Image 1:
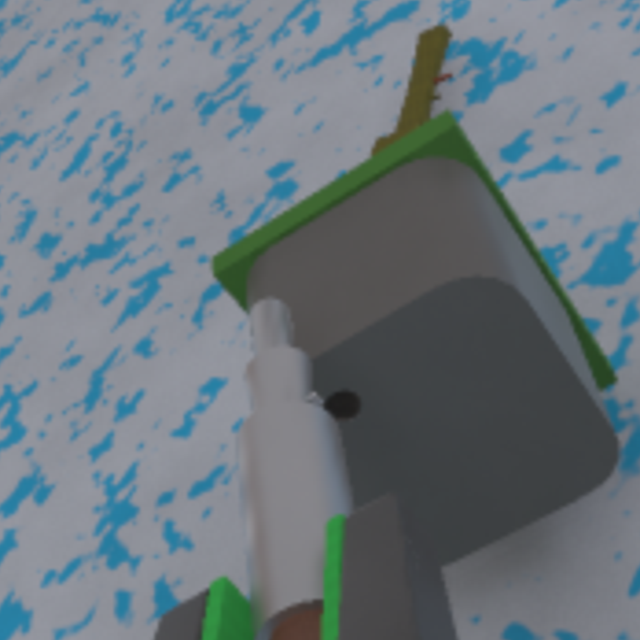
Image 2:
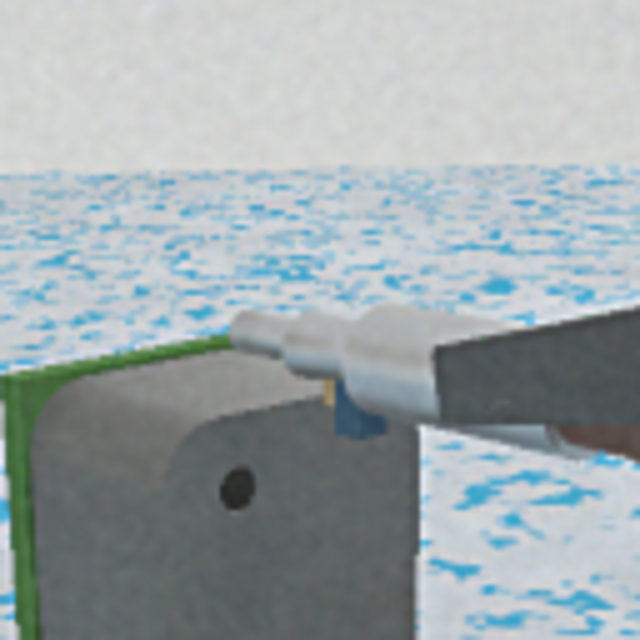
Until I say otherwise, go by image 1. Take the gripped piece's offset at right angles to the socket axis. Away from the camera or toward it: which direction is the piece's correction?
Away from the camera.

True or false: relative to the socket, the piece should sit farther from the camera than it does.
True

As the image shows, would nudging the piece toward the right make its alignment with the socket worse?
No
